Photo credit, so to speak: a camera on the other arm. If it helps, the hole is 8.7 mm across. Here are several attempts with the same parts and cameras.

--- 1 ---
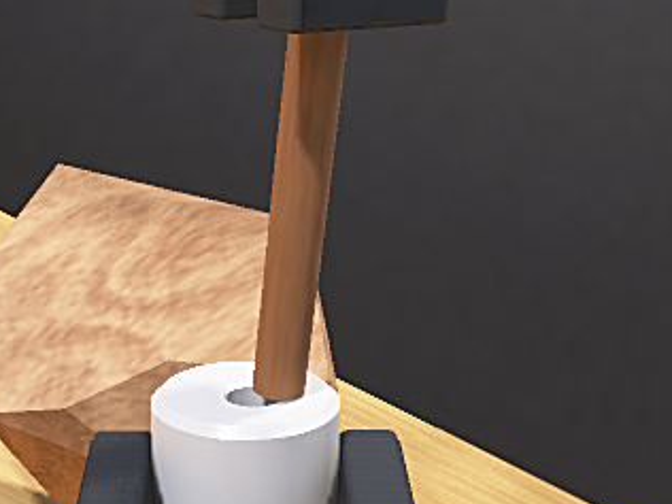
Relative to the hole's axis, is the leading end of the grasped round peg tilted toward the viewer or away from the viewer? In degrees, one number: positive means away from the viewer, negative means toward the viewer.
3
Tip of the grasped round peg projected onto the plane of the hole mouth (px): (278, 394)

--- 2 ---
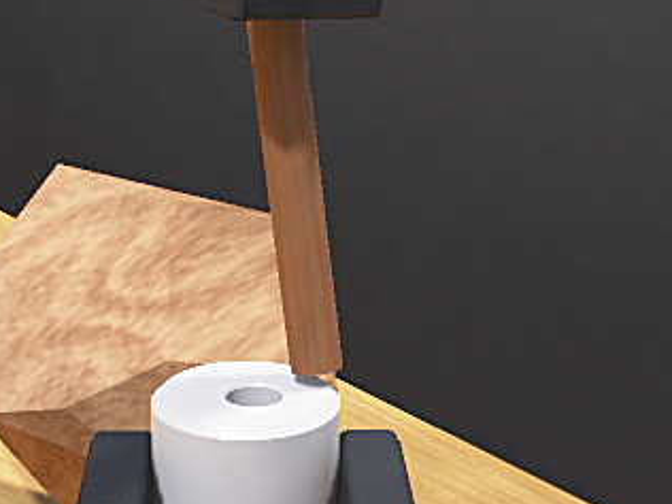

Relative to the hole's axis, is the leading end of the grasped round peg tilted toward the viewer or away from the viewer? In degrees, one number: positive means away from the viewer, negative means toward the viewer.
-6
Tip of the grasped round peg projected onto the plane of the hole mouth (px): (316, 381)
